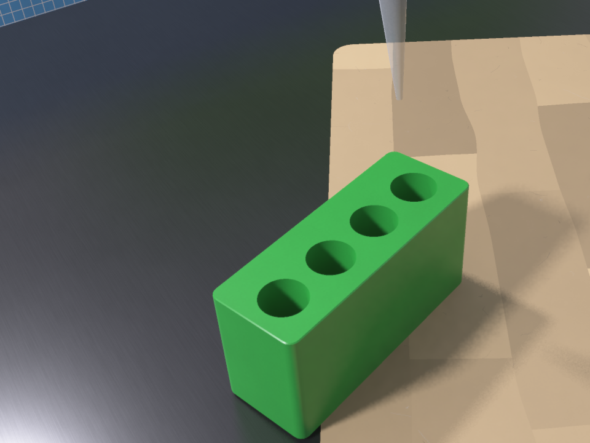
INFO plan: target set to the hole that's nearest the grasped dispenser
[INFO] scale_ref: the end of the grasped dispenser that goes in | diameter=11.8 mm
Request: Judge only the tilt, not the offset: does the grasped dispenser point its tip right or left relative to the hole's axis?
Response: right
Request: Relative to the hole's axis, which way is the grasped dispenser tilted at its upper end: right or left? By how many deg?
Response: left, 3.8°
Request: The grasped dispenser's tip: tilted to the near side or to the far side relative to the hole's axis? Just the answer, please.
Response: near side
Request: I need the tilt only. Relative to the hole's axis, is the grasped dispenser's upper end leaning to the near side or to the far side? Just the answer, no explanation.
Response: far side
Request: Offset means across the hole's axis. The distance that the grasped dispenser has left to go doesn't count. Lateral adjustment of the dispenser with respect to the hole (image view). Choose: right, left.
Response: Right
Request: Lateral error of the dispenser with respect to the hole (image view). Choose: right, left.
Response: Left
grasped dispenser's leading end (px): [399, 98]
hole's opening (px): [413, 187]
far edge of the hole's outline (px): [413, 172]
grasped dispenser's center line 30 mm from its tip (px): [394, 22]
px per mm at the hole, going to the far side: 1.5
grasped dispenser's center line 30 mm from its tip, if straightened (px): [400, 25]
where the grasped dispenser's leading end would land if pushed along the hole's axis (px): [398, 183]
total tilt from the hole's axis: 5.7°
